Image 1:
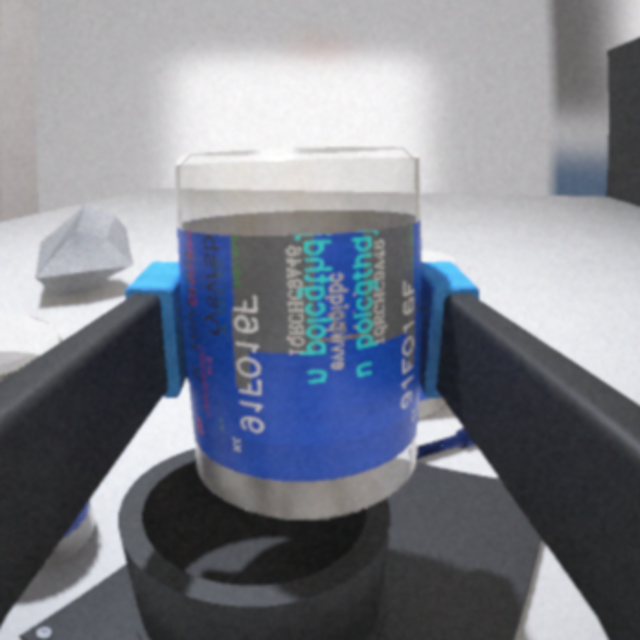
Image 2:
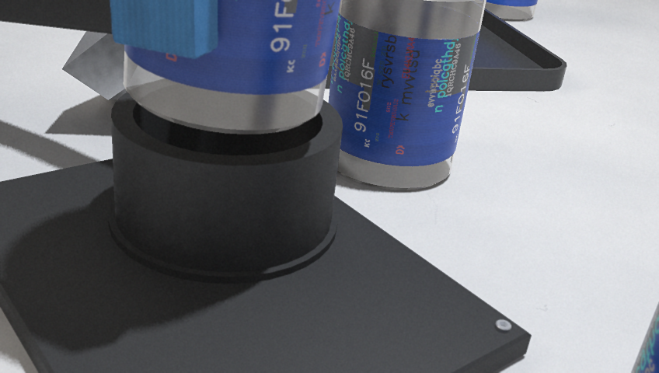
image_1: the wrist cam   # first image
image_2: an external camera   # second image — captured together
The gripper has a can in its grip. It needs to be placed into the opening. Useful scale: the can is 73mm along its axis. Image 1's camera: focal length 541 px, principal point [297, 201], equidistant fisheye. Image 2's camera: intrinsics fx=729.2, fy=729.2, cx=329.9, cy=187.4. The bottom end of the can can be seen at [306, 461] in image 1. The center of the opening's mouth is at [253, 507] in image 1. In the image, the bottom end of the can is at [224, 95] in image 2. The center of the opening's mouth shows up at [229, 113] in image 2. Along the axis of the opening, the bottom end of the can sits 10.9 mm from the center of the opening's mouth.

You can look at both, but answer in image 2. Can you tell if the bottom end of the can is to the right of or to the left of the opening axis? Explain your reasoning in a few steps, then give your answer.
Leading end at [224, 95], opening at [229, 113]
Gap along the axis ≈ 10.9 mm
Pushed straight in, it lands at [223, 133]
Its miss has a component of 5.9 px left
Scale that way ≈ 3.62 px/mm
Offset = 5.9 / 3.62 = 1.6 mm
=> left
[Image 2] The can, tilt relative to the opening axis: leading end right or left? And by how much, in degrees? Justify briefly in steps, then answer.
Leading end at [224, 95]
20 mm back along its center line: [232, 21]
If it were straight, that would be at [227, 20]
The difference has a component of 5.1 px right
At about 4.03 px/mm, that's 5.1 / 4.03 = 1.3 mm
Its tail end leans asin(1.3 / 20) = 4° that way, so its leading end points left
=> 4° left
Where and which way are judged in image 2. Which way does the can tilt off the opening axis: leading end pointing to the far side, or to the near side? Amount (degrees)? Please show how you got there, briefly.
If it were straight, the can would be seen about 68° from end-on
It's seen about 68° from end-on
Its tail end leans 68 - 68 = 0°
=> 0°
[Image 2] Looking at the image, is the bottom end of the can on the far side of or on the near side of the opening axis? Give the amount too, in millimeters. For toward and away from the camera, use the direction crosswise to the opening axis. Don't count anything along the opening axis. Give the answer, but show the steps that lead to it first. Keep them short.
Image 2: leading end at [224, 95], opening at [229, 113]
Image 1: leading end at [306, 461], opening at [253, 507]
Let g be the gap along the axis, d the offset away from image 2's camera, and s the offset to the right in image 2
s ≈ -1.6 mm
In image 2 it looks 4.8 mm out along the axis: 0.92 g + 0.39 d = 4.8
In image 1 it looks 13.1 mm across the axis (right is positive): -0.92 d - 0.38 s = 13.1
Solving: g = 11.0 mm, d = -13.6 mm
=> 13.6 mm to the near side
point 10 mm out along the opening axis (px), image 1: [251, 475]
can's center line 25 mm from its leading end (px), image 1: [303, 367]
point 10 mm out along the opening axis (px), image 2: [231, 81]
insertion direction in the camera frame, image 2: [-0.10, 0.88, 0.47]
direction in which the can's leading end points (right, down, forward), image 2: [-0.17, 0.87, 0.46]
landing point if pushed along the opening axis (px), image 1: [306, 496]
